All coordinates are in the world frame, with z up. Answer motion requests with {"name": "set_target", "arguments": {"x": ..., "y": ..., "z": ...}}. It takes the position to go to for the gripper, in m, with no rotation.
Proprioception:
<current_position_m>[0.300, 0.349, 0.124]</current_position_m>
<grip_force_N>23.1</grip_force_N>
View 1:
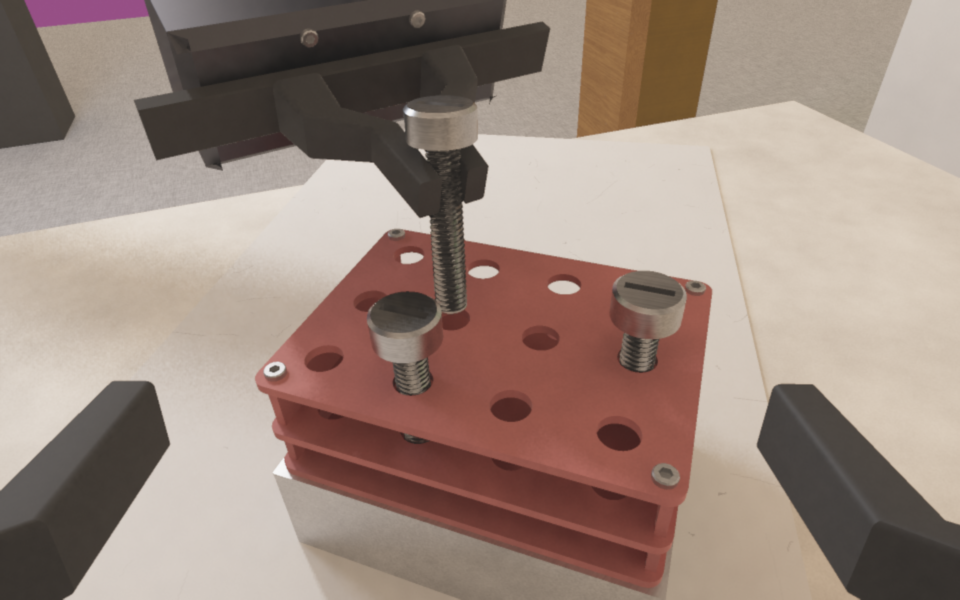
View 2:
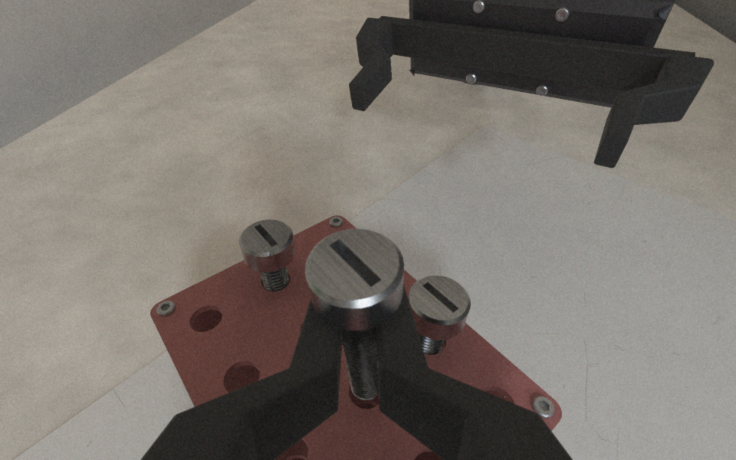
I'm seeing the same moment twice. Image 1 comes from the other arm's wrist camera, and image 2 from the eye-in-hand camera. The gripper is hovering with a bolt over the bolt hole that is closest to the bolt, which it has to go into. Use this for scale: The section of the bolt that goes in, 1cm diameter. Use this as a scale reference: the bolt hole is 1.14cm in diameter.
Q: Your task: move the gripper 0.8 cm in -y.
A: {"name": "set_target", "arguments": {"x": 0.300, "y": 0.341, "z": 0.124}}
